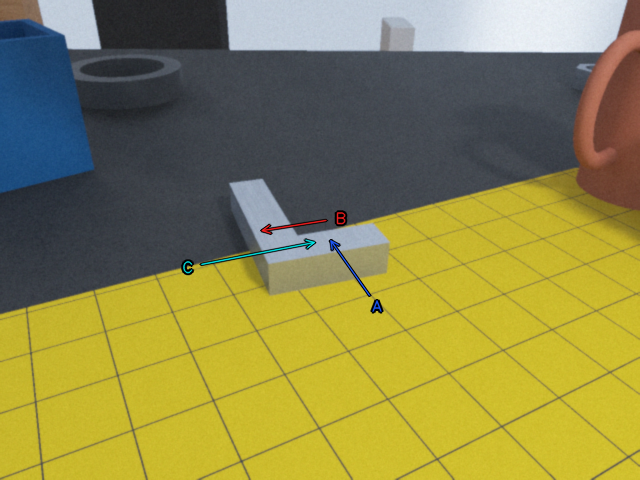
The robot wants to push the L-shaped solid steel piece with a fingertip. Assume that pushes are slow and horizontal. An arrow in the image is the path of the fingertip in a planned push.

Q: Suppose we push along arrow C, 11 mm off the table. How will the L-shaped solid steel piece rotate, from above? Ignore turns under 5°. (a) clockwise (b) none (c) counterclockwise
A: c
